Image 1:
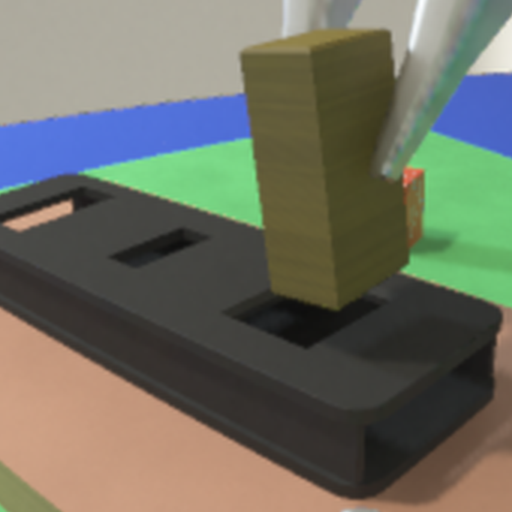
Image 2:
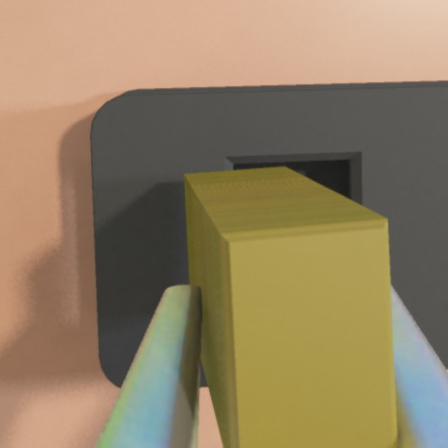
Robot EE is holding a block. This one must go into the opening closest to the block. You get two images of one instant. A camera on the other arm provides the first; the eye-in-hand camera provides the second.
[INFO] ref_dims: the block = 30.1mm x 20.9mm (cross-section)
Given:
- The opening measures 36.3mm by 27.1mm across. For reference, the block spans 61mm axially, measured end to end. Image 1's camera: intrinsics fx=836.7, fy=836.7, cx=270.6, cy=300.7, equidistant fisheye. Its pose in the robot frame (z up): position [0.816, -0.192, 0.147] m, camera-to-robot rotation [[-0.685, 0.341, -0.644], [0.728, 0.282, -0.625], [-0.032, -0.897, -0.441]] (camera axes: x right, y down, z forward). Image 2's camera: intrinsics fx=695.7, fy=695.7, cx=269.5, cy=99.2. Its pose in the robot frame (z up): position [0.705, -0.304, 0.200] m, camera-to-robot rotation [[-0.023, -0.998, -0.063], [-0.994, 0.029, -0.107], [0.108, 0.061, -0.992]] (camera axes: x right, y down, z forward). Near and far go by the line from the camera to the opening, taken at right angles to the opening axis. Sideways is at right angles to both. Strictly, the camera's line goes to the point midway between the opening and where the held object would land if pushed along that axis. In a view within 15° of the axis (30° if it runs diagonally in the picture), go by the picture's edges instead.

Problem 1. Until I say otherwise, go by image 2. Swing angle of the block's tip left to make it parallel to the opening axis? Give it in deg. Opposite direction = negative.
-5.5
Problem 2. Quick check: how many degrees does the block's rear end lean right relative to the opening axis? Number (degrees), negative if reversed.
5.5
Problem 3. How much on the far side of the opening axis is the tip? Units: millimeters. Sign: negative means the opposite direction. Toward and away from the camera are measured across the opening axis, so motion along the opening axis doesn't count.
-8.5
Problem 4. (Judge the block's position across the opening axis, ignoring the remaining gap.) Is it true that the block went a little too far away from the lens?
No
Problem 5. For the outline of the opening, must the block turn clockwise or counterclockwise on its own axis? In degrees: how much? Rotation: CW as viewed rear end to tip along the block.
1.1° clockwise
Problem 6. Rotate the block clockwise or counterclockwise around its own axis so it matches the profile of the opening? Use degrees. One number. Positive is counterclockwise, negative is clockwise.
-1.1
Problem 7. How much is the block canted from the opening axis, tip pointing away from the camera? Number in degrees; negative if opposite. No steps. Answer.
0.7
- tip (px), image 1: (342, 281)
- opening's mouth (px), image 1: (312, 303)
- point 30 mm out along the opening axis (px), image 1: (310, 198)
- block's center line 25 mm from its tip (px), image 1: (333, 186)
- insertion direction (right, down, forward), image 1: [0.03, 0.90, 0.44]
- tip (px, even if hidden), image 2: (238, 242)
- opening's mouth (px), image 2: (295, 242)
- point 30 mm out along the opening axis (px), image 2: (319, 285)
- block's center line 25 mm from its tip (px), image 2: (259, 273)
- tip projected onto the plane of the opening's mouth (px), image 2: (234, 227)
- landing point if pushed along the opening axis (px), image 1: (342, 323)
